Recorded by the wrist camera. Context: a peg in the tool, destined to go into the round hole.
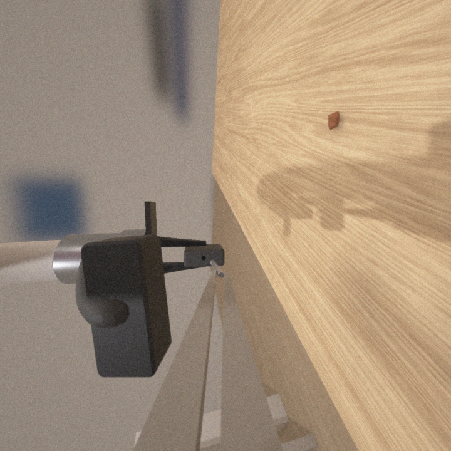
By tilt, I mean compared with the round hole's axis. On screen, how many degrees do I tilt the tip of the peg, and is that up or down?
4°, up
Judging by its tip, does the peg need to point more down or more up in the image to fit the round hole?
up
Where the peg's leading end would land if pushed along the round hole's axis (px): [211, 257]
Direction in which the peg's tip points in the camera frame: [-0.20, 0.00, 0.98]
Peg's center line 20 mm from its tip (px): [215, 266]
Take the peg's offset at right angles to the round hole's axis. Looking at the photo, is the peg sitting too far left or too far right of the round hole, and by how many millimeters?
Too far right, 8.1 mm
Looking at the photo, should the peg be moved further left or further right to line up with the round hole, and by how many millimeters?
Further left, 8.1 mm
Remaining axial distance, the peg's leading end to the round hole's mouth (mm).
Unclear when looking along the axis: roughly 9 to 29 mm. A look from the side would help.
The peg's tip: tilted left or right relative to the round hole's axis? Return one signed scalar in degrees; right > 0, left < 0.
-4
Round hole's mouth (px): [203, 258]
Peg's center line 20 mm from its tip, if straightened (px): [214, 268]
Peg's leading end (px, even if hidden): [212, 262]
